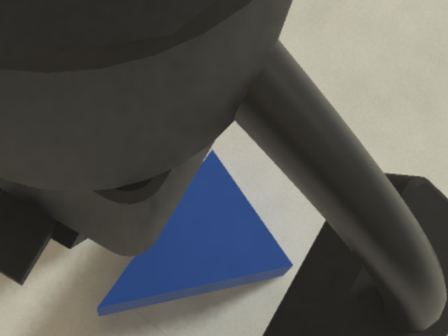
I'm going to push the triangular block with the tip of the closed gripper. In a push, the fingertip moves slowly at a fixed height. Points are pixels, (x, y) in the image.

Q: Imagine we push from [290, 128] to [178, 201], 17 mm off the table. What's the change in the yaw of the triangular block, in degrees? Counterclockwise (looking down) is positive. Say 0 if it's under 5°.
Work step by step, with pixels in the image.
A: In the image, it goes mostly left.
The center of mass is at [198, 246].
The push's line passes above the center of mass.
Pushing left, above the center of mass, turns it counterclockwise.
Answer: 38
